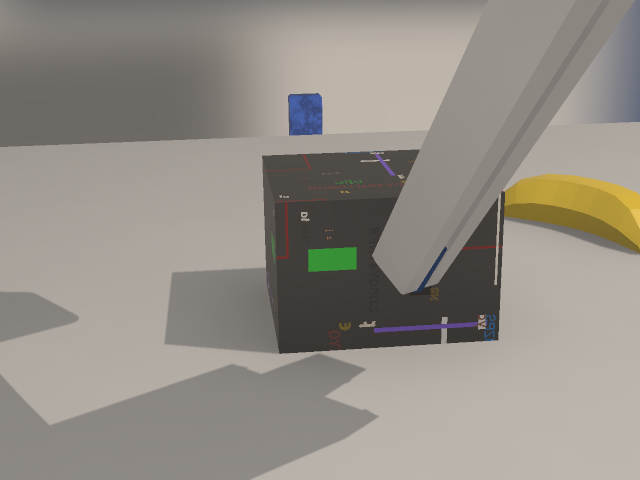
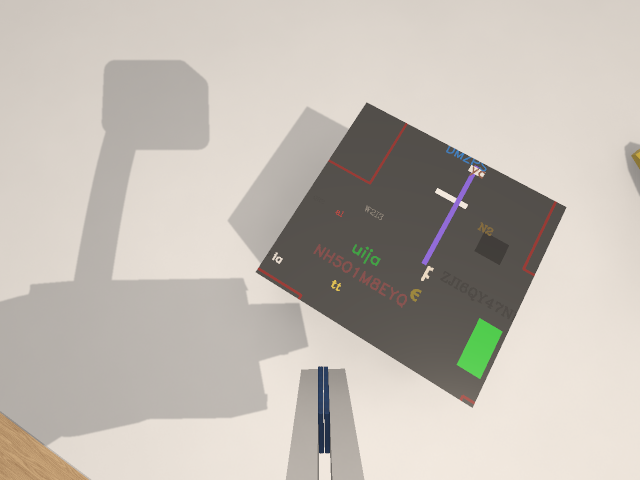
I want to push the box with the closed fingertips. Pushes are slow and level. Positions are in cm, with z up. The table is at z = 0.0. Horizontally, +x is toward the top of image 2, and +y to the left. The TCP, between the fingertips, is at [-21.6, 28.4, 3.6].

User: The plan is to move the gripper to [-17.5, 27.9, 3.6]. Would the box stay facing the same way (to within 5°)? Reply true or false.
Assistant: false

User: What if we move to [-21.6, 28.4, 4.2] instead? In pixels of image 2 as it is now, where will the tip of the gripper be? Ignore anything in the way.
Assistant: [323, 388]
